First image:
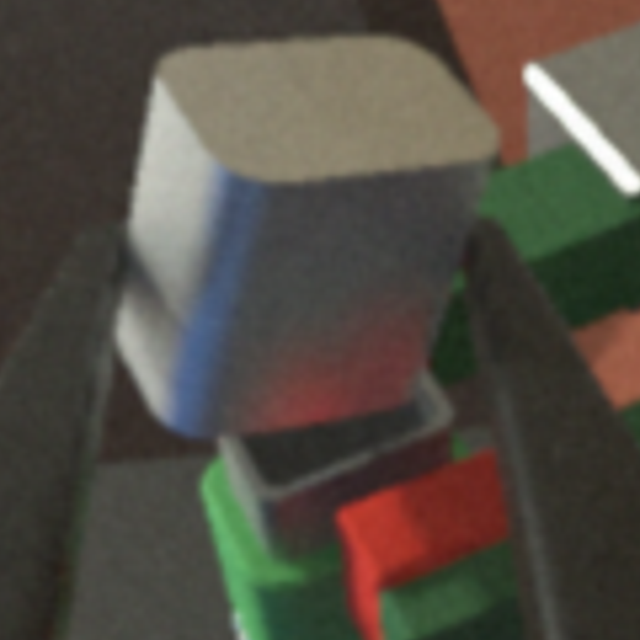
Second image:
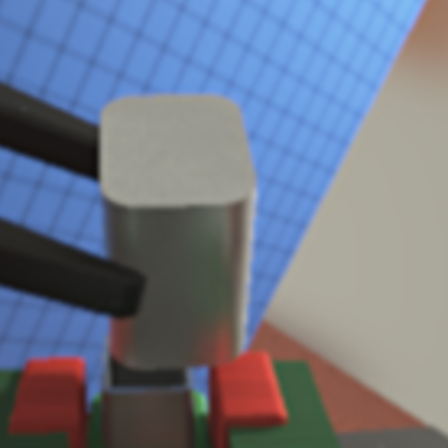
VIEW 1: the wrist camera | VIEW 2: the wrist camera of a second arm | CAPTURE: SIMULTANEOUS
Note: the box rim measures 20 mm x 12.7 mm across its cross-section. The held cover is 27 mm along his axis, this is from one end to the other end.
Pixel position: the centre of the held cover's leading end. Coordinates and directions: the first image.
[266, 353]
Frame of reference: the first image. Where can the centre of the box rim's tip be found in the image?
[332, 414]
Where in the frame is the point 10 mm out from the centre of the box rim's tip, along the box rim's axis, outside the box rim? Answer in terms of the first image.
[321, 344]
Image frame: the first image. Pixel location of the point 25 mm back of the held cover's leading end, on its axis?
[324, 127]
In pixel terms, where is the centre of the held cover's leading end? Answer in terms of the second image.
[173, 305]
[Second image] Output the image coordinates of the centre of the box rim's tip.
[146, 359]
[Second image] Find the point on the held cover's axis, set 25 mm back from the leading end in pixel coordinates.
[174, 161]
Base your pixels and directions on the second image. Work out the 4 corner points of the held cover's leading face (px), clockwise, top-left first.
[109, 251], [228, 247], [248, 367], [109, 372]
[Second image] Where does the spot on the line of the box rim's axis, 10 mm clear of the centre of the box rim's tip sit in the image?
[144, 295]
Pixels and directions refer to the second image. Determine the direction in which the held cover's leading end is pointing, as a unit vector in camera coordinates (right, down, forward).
[0.01, 0.76, 0.64]
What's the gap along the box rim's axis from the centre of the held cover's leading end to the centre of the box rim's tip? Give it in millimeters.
7 mm
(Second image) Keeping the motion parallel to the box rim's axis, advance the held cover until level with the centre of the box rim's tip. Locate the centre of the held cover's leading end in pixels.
[174, 346]
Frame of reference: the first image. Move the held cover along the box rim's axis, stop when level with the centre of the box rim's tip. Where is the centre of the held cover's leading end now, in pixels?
[275, 399]
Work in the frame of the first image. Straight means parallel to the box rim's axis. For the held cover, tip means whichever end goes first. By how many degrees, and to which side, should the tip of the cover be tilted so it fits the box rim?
18.9° to the right
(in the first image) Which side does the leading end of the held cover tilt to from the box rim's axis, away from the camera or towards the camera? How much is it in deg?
Towards, 6.0°
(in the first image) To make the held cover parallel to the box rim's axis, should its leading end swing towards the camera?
No
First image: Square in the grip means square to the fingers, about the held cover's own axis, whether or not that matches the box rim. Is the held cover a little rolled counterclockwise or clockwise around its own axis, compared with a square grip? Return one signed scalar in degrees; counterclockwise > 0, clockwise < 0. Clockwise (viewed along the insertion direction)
24.4
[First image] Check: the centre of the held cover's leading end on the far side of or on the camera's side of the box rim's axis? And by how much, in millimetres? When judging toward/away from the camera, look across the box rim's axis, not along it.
Far side, 3 mm
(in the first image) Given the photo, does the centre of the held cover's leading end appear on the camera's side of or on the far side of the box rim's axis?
Far side
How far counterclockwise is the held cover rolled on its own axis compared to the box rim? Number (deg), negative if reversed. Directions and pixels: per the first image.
0.9
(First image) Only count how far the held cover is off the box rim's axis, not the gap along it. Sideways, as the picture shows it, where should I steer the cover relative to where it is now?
Further right
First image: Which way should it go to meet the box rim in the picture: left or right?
Right
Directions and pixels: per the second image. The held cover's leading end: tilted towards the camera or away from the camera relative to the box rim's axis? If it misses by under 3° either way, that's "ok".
Away
